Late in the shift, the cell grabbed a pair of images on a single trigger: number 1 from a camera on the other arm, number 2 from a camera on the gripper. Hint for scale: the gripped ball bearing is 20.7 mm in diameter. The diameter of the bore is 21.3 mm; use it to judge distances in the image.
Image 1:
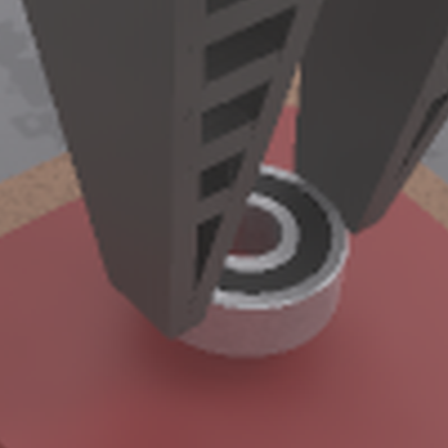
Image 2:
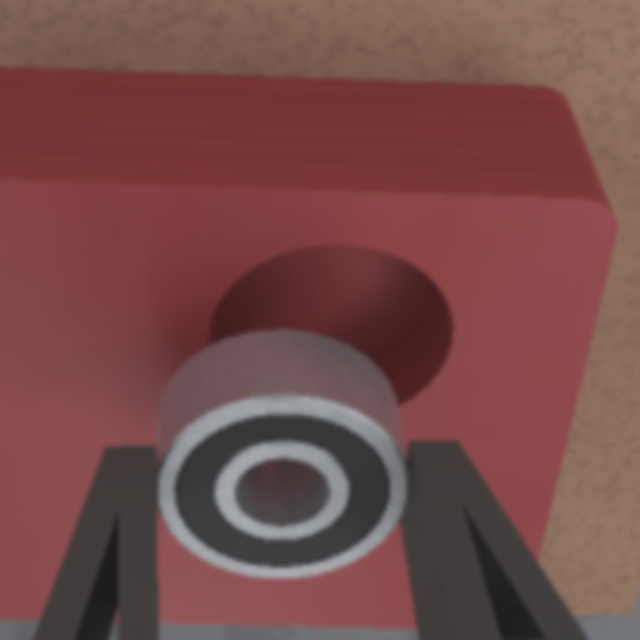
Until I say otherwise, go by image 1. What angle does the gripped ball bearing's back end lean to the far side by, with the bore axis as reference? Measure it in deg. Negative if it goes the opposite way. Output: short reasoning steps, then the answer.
Leading end at (237,279)
10 mm back along its center line: (246,209)
If it were straight, that would be at (249,210)
The difference has a component of 0.8 px to the far side
At about 7.14 px/mm, that's 0.8 / 7.14 = 0.1 mm
Its back end leans asin(0.1 / 10) = 1° that way, so its leading end points to the near side
=> 1
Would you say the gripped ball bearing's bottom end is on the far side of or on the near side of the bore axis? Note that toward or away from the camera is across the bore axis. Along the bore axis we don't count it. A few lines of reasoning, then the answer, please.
Image 1: leading end at (237,279), bore at (231,257)
Image 2: leading end at (277,421), bore at (330,338)
Let g be the gap along the axis, d the offset away from image 1's camera, and s the offset to the right in image 1
s ≈ 1.0 mm
In image 1 it looks -2.1 mm out along the axis: 0.69 g + 0.72 d = -2.1
In image 2 it looks 6.2 mm out along the axis: 0.73 g - 0.36 d + 0.58 s = 6.2
Solving: g = 4.3 mm, d = -7.0 mm
=> near side
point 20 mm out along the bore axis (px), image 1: (255,118)
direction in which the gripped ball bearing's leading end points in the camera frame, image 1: [-0.03, 0.73, 0.68]
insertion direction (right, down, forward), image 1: [-0.06, 0.72, 0.69]
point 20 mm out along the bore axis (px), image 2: (357,548)
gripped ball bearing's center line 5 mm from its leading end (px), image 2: (280,470)
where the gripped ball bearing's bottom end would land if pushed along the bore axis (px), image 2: (274,381)
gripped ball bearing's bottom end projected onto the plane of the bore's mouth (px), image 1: (232,307)
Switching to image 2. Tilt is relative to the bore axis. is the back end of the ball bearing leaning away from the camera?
no
